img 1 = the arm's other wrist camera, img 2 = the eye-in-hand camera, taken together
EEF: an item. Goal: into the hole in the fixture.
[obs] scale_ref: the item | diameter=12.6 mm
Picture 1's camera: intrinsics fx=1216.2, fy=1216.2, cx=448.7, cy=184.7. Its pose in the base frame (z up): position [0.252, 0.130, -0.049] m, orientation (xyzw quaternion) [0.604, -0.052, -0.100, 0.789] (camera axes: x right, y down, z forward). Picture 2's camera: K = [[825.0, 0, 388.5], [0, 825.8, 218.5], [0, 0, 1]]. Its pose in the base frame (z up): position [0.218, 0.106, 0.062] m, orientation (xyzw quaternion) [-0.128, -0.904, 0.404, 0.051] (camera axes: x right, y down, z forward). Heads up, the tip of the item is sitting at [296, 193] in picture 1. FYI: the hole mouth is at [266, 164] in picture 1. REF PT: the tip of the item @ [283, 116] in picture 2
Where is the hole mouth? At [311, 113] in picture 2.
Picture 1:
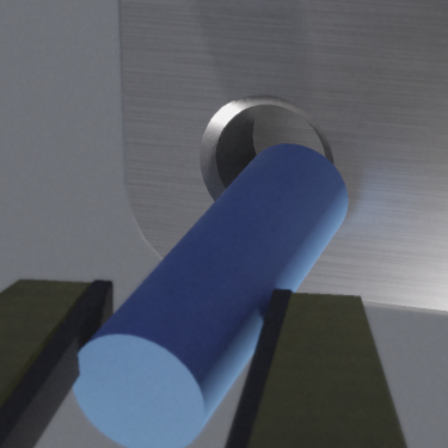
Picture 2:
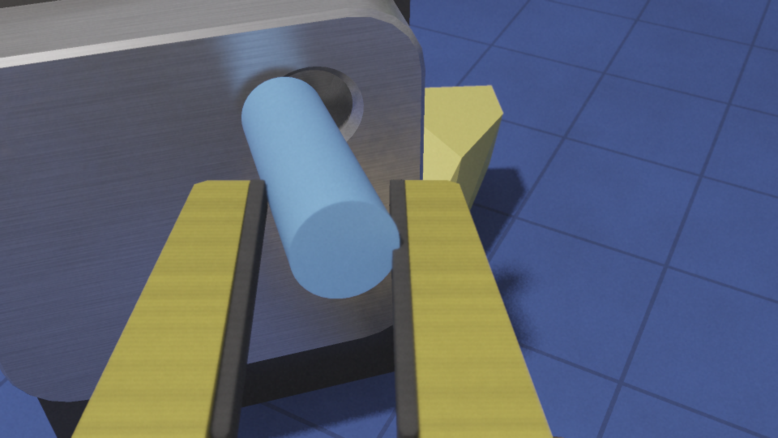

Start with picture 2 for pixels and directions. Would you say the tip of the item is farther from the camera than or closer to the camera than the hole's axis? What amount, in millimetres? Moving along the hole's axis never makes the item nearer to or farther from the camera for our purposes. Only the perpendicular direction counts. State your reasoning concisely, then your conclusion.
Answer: Picture 2: leading end at [283, 116], hole at [311, 113]
Picture 1: leading end at [296, 193], hole at [266, 164]
Let g be the gap along the axis, d the offset away from picture 2's camera, and s the offset to the right in picture 2
s ≈ -4.3 mm
In picture 2 it looks -1.0 mm out along the axis: 0.58 g + 0.81 d + 0.02 s = -1.0
In picture 1 it looks -1.1 mm out along the axis: 0.43 g - 0.38 d + 0.82 s = -1.1
Solving: g = 2.8 mm, d = -3.2 mm
Answer: 3.2 mm closer
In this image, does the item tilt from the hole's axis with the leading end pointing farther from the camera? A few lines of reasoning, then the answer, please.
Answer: If it were straight, the item would be seen about 35° from end-on
It's seen about 24° from end-on
Its tail end leans 35 - 24 = 11° closer to the camera, so its leading end points farther from the camera
Answer: Yes
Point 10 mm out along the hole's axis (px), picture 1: [233, 186]
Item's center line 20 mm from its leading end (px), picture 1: [228, 280]
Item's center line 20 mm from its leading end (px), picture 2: [309, 173]
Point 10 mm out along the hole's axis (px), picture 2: [325, 150]
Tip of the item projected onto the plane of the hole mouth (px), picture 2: [280, 106]
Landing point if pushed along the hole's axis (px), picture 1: [304, 187]
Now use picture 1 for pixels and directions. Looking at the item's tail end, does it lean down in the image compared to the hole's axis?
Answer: Yes
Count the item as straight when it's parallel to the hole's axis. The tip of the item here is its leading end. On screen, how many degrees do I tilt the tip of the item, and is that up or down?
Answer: 11°, down
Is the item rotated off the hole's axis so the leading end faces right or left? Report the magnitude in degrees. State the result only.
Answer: 1° right
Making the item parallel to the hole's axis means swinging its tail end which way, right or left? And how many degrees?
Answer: 1° right
